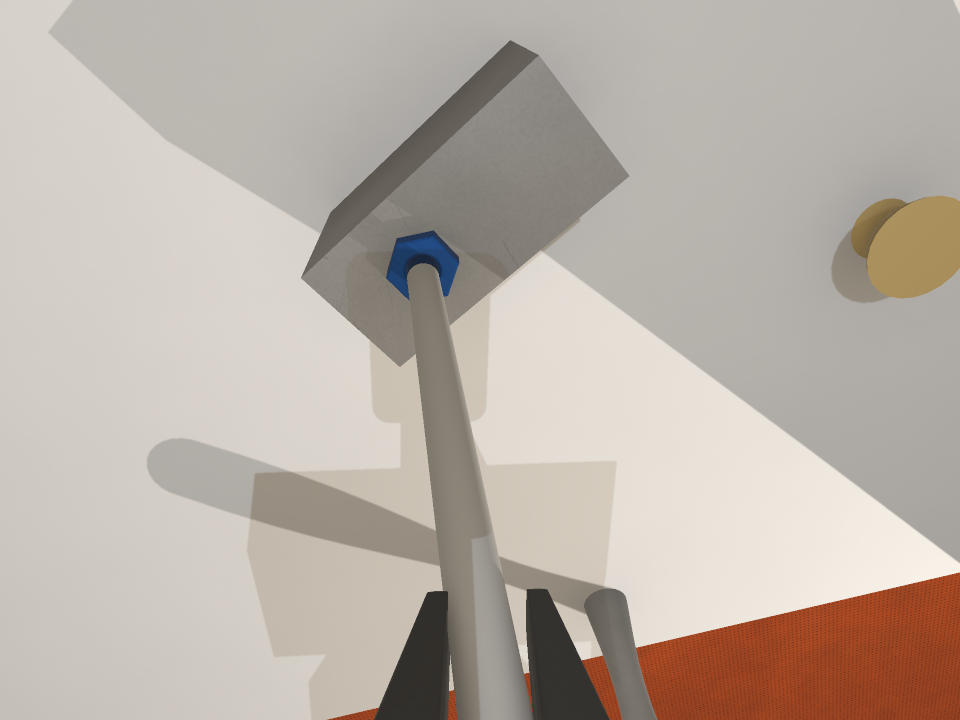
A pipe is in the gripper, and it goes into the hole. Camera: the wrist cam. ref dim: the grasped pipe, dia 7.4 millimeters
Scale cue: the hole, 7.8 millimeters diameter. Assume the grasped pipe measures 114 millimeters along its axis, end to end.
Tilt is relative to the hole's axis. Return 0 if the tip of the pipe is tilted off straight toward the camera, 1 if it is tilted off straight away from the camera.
0

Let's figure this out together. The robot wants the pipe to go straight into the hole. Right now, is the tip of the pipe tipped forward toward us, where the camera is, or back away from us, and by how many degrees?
Forward toward us, 2.8 degrees.

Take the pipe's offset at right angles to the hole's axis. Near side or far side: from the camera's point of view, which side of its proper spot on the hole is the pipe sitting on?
Far side

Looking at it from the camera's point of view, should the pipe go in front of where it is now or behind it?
front

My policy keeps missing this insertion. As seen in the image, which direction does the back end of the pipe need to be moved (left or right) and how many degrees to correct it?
Left, 4.3 degrees

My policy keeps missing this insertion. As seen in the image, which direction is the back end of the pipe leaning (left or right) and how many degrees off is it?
Right, 4.3 degrees

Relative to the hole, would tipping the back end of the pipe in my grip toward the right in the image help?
No
